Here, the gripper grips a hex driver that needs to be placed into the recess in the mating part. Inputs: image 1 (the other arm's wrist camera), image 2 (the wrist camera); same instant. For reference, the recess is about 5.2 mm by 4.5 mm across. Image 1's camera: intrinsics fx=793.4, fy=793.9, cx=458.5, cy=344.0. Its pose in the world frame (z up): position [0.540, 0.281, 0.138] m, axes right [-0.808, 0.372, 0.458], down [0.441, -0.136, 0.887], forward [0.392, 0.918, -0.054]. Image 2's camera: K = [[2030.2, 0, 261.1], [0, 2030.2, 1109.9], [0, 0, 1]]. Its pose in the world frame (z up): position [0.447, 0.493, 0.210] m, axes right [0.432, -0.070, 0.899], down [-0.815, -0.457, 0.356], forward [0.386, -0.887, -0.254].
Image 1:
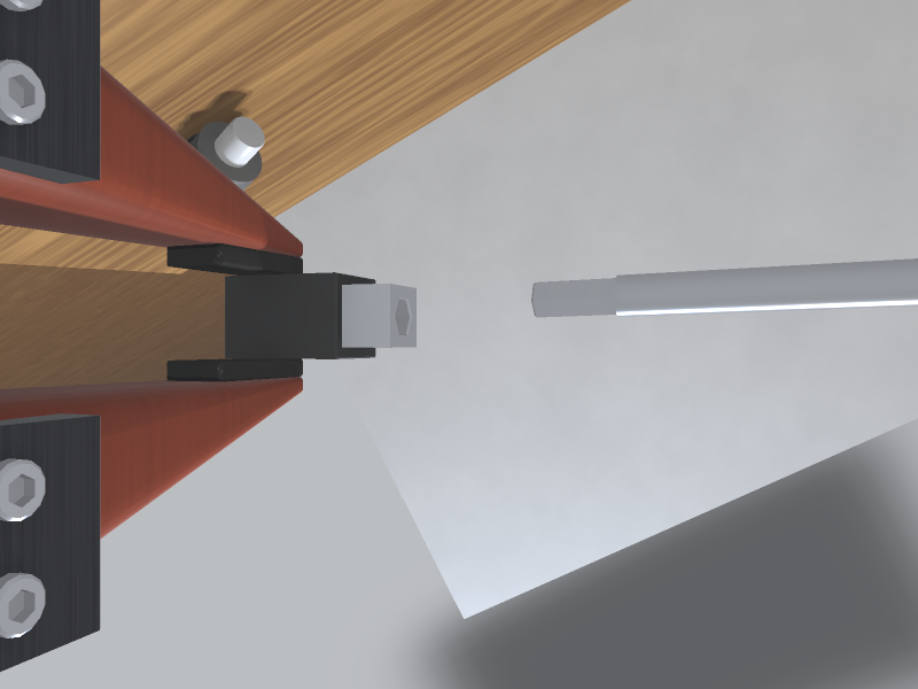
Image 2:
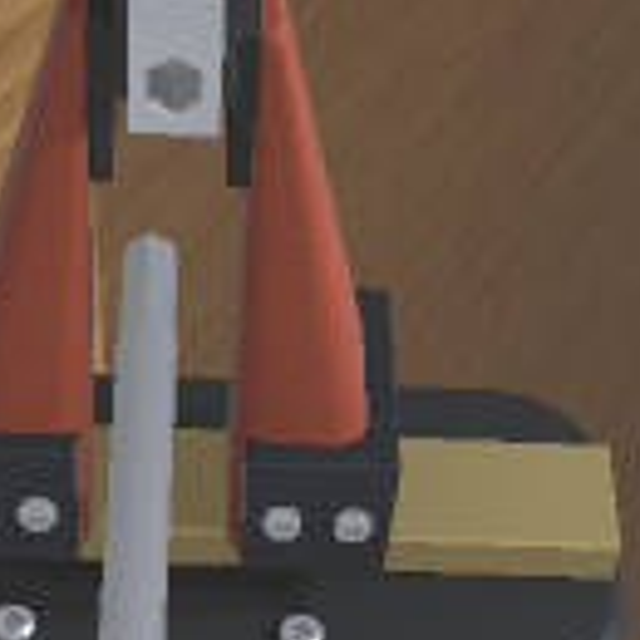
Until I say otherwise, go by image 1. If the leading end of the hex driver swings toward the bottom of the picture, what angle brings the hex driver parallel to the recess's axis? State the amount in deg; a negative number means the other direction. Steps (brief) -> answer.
Leading end at (536, 299)
30 mm back along its center line: (803, 287)
If it were straight, that would be at (803, 294)
The difference has a component of 7.0 px toward the top of the picture
At about 9.21 px/mm, that's 7.0 / 9.21 = 0.8 mm
Its rear end leans asin(0.8 / 30) = 2° that way, so its leading end points toward the bottom of the picture
=> -2
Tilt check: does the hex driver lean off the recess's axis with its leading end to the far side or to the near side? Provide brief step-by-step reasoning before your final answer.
Leading end at (536, 299)
30 mm back along its center line: (803, 287)
If it were straight, that would be at (803, 294)
The difference has a component of 1.0 px to the near side
At about 0.76 px/mm, that's 1.0 / 0.76 = 1.3 mm
Its rear end leans asin(1.3 / 30) = 2° that way, so its leading end points to the far side
=> Far side
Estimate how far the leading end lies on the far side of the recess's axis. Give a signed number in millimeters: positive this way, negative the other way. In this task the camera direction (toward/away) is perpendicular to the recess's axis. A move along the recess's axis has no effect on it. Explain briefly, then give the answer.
Image 1: leading end at (536, 299), recess at (403, 316)
Image 2: leading end at (151, 254), recess at (174, 87)
Let g be the gap along the axis, d the offset away from image 1's camera, and s the offset downward in image 1
s ≈ -1.9 mm
In image 1 it looks 16.2 mm out along the axis: 0.92 g + 0.39 d = 16.2
In image 2 it looks 12.6 mm out along the axis: 0.55 g - 0.84 d - 0.02 s = 12.6
Solving: g = 18.7 mm, d = -2.7 mm
=> -2.7
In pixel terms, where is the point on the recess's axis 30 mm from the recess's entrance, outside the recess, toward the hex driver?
(632, 313)
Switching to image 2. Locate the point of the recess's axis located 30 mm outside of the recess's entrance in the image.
(172, 315)
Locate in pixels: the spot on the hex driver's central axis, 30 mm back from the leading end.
(137, 522)
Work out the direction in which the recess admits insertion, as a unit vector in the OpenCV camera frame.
[-0.02, -0.86, 0.50]
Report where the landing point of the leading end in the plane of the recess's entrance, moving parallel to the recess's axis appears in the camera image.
(153, 116)
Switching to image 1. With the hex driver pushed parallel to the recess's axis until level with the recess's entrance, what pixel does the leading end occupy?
(395, 302)
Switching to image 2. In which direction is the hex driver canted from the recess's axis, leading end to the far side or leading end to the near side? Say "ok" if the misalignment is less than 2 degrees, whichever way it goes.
Near side
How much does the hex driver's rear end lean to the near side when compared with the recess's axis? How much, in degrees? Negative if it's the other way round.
-3
